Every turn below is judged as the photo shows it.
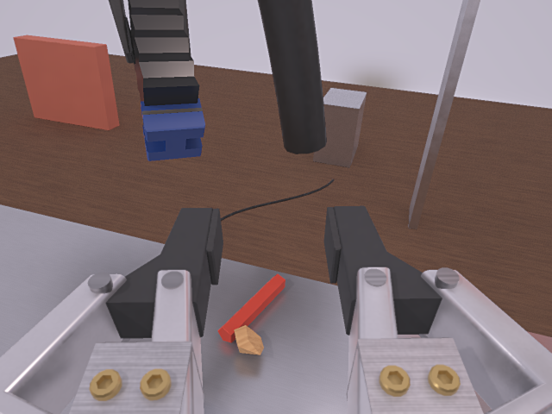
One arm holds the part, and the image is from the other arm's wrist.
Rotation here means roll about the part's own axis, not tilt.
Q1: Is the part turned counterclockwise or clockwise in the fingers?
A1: clockwise

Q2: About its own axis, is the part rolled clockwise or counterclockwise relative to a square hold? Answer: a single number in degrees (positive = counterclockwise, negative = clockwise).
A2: -7
